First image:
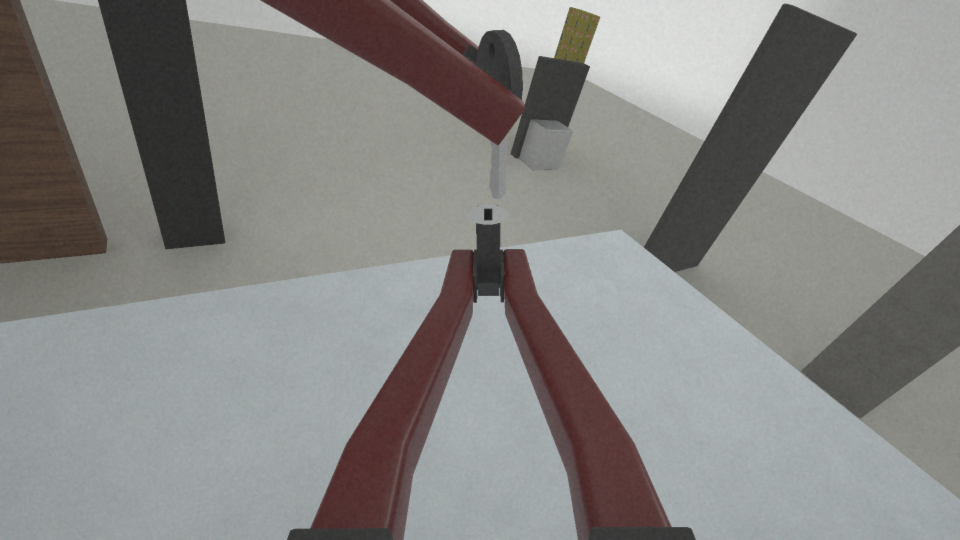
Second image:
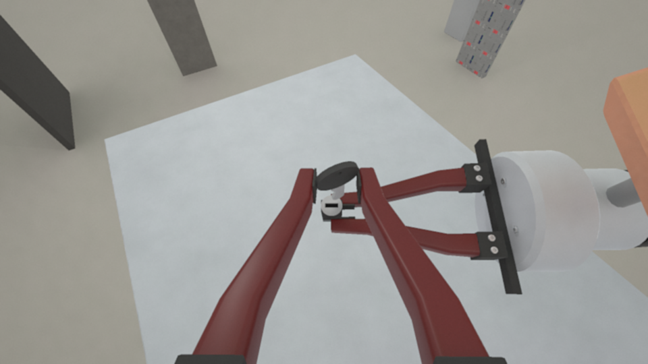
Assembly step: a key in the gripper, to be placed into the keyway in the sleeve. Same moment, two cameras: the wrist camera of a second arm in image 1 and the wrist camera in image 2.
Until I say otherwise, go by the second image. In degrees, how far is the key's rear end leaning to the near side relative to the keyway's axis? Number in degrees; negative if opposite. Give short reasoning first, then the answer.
If it were straight, the key would be seen about 18° from end-on
It's seen about 18° from end-on
Its rear end leans 18 - 18 = 0°
So: 0
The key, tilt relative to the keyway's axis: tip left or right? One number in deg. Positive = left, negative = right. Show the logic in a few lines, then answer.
Tip at (337, 197)
30 mm back along its center line: (337, 180)
If it were straight, that would be at (337, 180)
The difference has a component of 0.0 px left
At about 1.79 px/mm, that's 0.0 / 1.79 = 0.0 mm
Its rear end leans asin(0.0 / 30) = 0° that way
So: 0
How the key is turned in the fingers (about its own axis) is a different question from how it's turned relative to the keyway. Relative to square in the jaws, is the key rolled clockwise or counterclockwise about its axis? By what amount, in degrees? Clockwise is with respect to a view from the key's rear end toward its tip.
Counterclockwise, 23 degrees
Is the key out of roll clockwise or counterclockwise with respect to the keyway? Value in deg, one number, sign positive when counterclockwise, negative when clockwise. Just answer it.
23
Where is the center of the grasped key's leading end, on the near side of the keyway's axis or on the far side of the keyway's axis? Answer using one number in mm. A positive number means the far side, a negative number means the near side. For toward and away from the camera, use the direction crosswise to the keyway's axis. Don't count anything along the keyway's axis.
2.8
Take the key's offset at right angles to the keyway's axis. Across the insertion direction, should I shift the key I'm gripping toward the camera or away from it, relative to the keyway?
I should shift it toward the camera.
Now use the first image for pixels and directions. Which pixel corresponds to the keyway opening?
(488, 214)
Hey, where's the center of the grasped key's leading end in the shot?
(496, 197)
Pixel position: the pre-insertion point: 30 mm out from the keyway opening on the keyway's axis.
(487, 128)
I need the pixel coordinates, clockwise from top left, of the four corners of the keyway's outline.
(484, 208), (492, 208), (492, 220), (483, 220)
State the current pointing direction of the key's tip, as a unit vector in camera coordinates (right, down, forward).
[0.01, 0.82, 0.58]
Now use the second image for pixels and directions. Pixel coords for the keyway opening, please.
(331, 205)
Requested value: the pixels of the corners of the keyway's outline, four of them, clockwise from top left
(324, 203), (338, 203), (338, 207), (324, 207)
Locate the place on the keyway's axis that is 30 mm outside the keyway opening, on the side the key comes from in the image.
(330, 190)
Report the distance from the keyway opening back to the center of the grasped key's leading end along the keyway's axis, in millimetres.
8.5 mm
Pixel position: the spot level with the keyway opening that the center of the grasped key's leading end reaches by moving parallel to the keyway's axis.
(337, 201)
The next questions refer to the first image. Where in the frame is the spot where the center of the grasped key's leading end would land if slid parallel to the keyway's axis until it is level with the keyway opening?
(496, 219)
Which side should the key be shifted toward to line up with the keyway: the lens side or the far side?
the far side
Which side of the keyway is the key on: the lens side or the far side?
the lens side
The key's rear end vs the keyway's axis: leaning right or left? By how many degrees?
0 degrees
